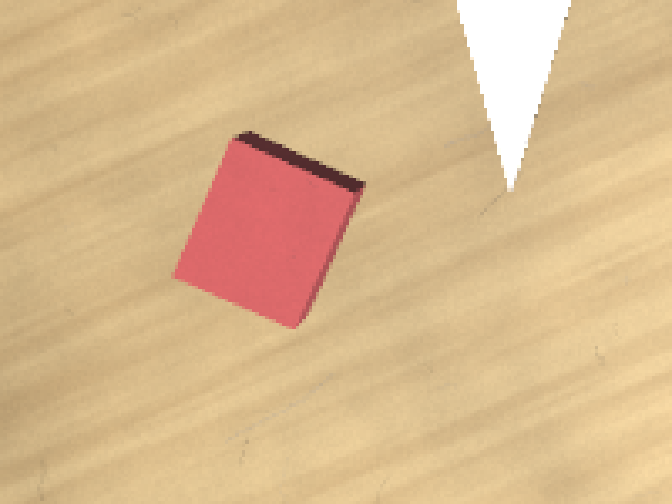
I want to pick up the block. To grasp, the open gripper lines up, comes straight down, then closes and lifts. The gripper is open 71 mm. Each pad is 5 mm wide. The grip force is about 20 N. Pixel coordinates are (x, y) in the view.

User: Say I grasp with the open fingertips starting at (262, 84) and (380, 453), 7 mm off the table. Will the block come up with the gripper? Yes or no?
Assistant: No
